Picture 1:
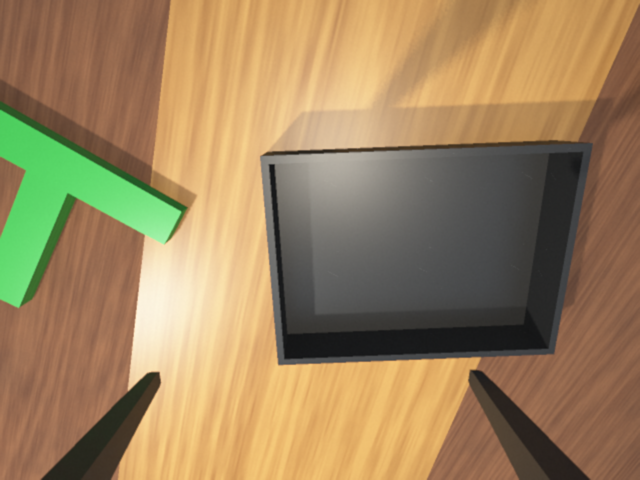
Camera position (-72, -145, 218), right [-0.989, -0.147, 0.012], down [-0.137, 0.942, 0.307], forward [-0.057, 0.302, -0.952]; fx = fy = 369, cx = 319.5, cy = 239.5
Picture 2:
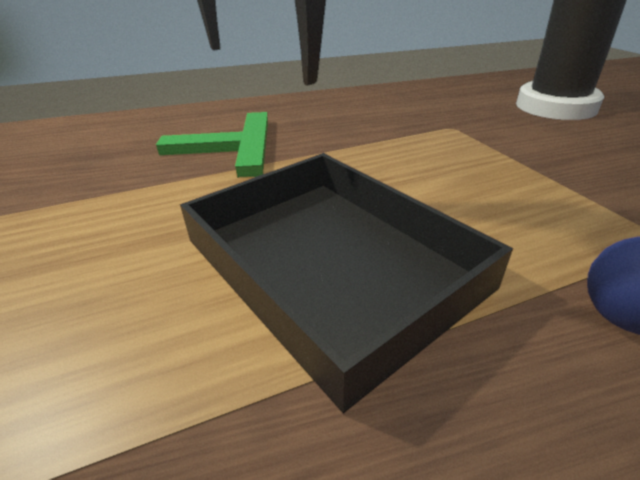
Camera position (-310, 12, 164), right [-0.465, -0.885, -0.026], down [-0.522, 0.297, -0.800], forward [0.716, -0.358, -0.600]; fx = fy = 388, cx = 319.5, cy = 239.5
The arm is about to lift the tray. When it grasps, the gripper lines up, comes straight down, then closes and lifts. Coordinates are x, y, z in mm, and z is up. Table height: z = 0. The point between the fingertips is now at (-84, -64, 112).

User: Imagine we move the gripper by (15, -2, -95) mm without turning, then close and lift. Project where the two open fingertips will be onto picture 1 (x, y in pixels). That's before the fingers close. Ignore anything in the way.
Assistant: (200, 263) and (380, 263)

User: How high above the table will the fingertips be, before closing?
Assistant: 17 mm

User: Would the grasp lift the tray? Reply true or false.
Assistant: true

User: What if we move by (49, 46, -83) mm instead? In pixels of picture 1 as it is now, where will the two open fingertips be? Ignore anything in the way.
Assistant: (130, 338) and (310, 337)

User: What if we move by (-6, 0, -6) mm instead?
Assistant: (184, 367) and (478, 366)

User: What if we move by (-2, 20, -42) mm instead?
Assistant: (200, 352) and (425, 351)

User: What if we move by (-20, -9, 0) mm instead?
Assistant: (220, 362) and (532, 360)

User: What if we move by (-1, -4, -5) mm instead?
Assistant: (168, 358) and (467, 356)

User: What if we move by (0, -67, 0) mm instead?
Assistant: (164, 182) and (531, 182)

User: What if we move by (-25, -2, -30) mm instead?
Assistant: (250, 331) and (499, 330)

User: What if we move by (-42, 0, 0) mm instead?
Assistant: (284, 391) and (585, 389)
